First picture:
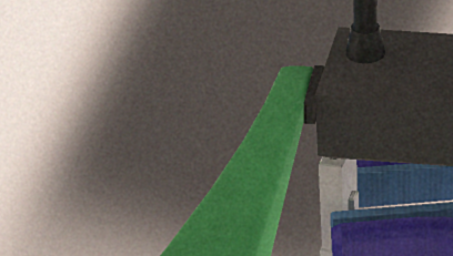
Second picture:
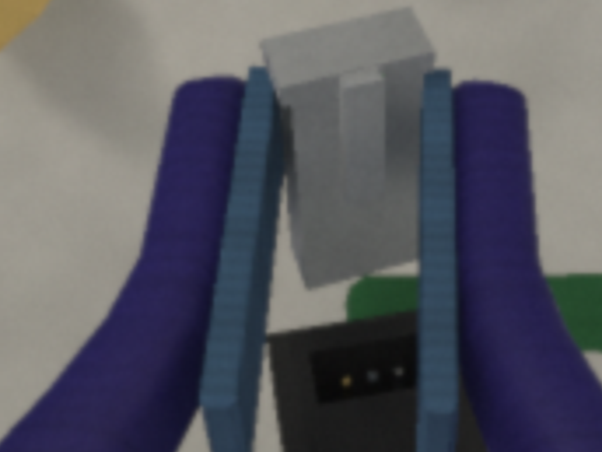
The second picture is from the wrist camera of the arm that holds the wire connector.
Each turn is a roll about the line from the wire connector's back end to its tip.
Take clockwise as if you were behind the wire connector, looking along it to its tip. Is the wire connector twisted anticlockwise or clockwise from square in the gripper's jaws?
anticlockwise
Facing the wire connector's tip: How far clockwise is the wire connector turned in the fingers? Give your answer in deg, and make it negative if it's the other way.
20
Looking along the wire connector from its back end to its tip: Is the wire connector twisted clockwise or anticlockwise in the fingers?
anticlockwise
